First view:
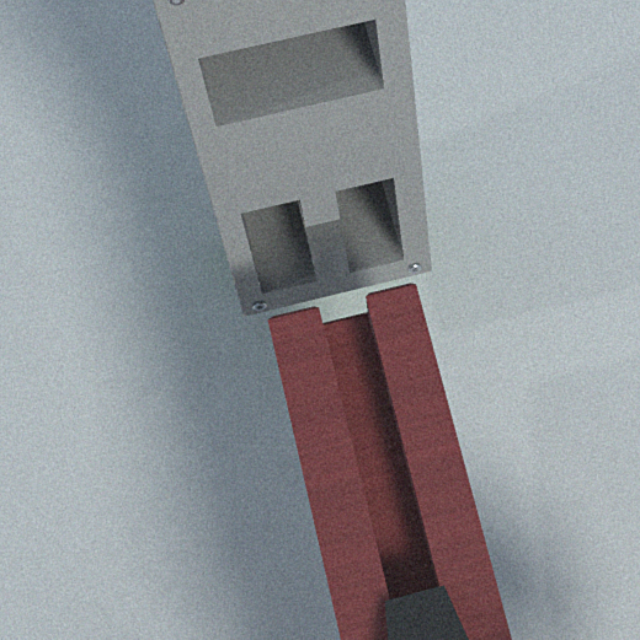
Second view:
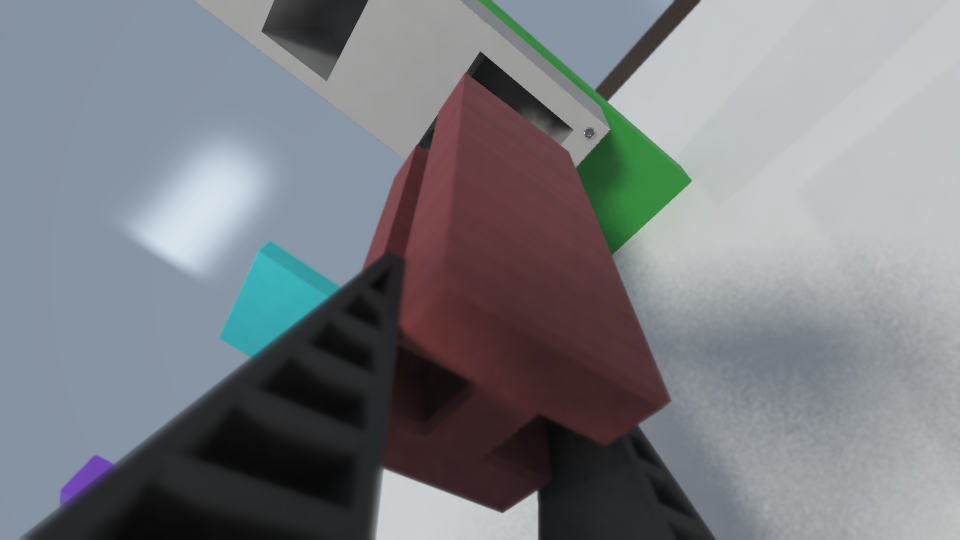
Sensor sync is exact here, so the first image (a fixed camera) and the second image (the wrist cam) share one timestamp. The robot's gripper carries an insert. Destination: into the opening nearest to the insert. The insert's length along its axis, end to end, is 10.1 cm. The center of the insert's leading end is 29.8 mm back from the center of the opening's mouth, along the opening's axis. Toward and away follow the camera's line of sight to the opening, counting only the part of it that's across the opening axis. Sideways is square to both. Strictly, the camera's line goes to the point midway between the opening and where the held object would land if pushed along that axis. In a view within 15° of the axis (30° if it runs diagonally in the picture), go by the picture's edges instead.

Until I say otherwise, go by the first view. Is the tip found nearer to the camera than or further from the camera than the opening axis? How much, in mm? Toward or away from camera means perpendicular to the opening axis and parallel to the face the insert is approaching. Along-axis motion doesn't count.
0.1 mm further

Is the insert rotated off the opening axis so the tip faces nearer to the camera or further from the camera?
nearer

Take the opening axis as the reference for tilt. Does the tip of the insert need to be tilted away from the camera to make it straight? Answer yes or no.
yes
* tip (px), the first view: [345, 323]
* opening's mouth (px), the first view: [325, 237]
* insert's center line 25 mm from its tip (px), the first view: [366, 406]
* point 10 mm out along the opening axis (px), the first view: [333, 265]
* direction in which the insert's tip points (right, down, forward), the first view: [-0.26, -0.88, 0.39]
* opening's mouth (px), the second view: [491, 139]
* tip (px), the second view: [480, 163]
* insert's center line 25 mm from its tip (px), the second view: [480, 198]
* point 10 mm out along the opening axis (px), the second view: [488, 145]
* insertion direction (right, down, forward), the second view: [0.14, -0.49, 0.86]
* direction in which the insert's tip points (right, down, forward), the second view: [0.00, -0.59, 0.81]
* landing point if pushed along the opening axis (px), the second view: [491, 140]
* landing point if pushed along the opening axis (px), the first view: [323, 238]
